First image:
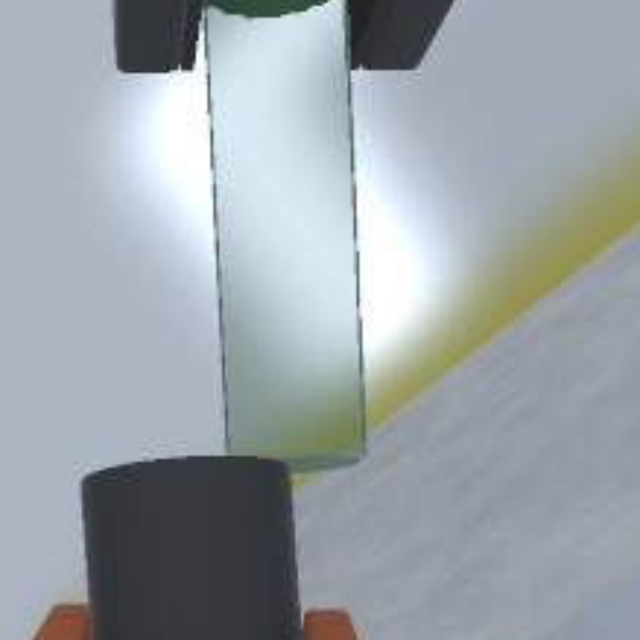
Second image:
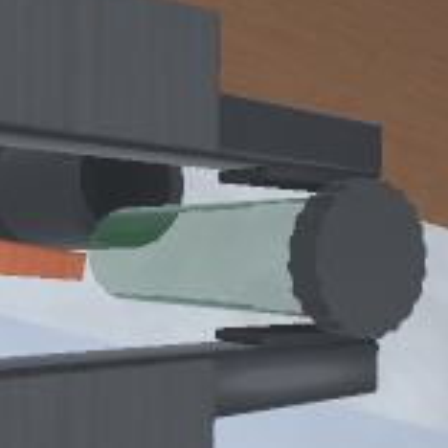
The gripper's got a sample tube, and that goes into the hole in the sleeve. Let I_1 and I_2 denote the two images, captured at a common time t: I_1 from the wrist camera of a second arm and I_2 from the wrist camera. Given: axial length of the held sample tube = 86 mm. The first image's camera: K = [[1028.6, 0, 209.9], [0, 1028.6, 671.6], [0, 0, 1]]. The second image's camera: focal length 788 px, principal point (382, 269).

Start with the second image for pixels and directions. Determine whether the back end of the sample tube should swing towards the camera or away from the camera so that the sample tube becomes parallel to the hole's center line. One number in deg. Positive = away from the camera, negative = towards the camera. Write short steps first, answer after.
If it were straight, the sample tube would be seen about 31° from end-on
It's seen about 29° from end-on
Its back end leans 31 - 29 = 2° towards the camera, so its tip points away from the camera
Answer: 2
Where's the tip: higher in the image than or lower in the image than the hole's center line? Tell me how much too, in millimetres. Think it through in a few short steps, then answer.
Tip at (129, 254), hole at (127, 180)
Gap along the axis ≈ 0.6 mm
Pushed straight in, it lands at (128, 254)
Its miss has a component of 73.1 px down in the image
Scale that way ≈ 3.97 px/mm
Offset = 73.1 / 3.97 = 18.4 mm
Answer: Lower, 18.4 mm
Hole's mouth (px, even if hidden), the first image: (185, 475)
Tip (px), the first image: (296, 465)
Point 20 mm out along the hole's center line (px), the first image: (176, 351)
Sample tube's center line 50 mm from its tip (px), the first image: (281, 152)
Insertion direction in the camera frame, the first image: [0.07, 1.00, 0.03]
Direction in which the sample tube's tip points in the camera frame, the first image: [0.05, 1.00, 0.07]
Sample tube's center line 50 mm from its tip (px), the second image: (251, 256)
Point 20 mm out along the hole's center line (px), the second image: (173, 175)
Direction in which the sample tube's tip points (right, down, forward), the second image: [-0.73, -0.02, 0.68]
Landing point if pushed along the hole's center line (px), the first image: (297, 469)
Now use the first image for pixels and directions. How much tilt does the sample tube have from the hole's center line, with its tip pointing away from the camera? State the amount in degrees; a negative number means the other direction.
2
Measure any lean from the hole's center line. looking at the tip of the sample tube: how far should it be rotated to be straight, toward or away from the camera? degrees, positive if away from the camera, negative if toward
-2°
